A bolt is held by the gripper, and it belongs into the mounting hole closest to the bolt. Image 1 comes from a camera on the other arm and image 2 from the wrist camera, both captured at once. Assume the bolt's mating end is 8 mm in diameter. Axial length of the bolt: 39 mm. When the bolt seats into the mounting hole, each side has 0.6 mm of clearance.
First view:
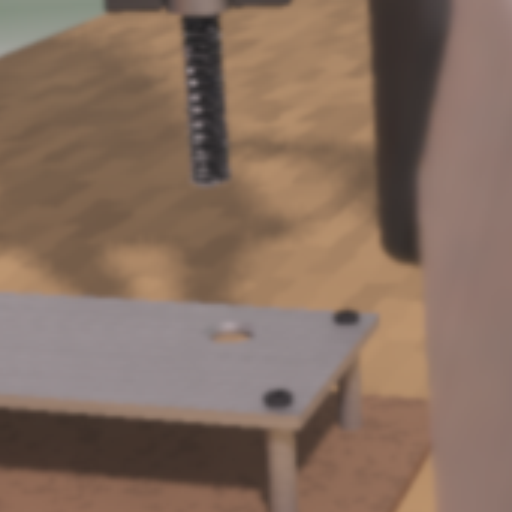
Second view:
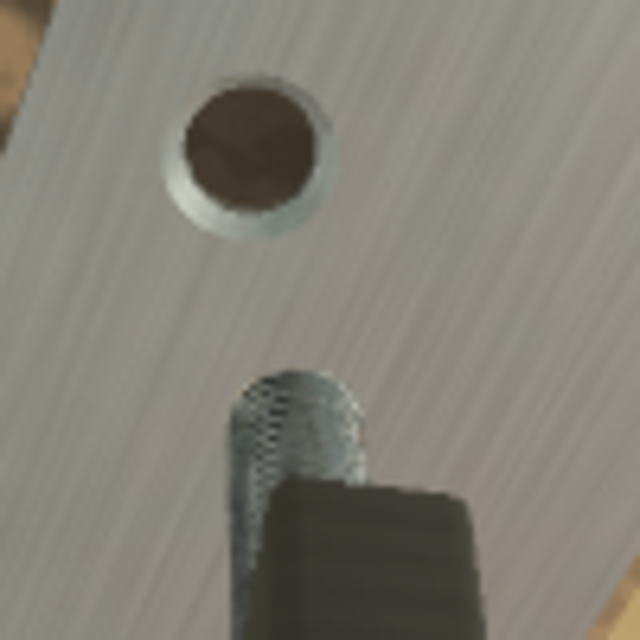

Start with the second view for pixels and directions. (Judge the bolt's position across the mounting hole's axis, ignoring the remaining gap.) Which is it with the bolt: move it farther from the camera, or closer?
Move it closer to the camera, 2 mm.
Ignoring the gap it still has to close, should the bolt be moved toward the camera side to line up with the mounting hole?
Yes
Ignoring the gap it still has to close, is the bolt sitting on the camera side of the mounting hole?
No
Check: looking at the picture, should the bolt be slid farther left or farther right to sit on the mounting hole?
Farther left
